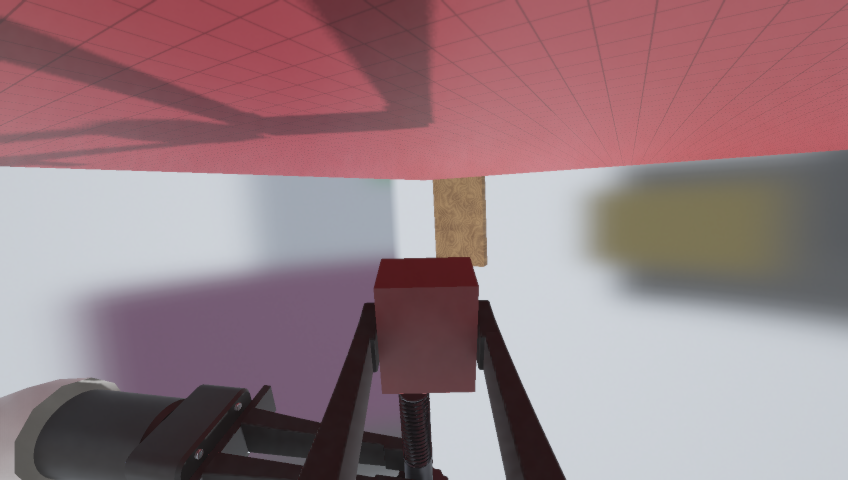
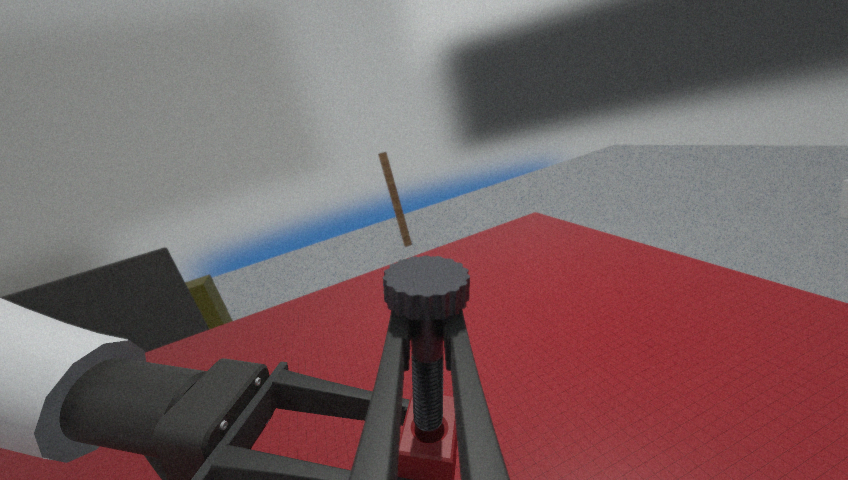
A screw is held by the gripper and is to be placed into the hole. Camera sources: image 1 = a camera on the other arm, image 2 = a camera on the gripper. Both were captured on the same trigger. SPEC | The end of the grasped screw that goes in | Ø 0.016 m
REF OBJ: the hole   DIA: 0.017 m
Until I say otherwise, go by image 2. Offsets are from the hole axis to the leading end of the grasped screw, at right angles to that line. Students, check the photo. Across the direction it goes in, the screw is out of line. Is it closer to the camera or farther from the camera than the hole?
Closer

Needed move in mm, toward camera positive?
-4 mm
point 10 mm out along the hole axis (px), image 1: x=421, y=388

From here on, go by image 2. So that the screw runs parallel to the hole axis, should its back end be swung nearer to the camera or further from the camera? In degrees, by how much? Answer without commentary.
1° nearer

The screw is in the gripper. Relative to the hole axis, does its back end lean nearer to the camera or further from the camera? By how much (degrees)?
1° further
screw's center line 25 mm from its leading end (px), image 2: x=427, y=383
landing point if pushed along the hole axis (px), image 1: x=413, y=372
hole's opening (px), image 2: x=429, y=426
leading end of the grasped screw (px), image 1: x=413, y=389
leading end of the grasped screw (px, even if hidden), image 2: x=428, y=419

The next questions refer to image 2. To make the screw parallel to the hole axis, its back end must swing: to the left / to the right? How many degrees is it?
1° right
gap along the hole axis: 10 mm
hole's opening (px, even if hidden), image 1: x=421, y=372
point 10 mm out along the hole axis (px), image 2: x=429, y=413
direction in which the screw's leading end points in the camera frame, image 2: [0.01, 0.92, 0.38]
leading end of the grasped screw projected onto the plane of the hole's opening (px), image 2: x=428, y=433

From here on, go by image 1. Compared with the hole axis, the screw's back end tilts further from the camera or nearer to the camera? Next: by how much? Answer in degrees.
1° nearer
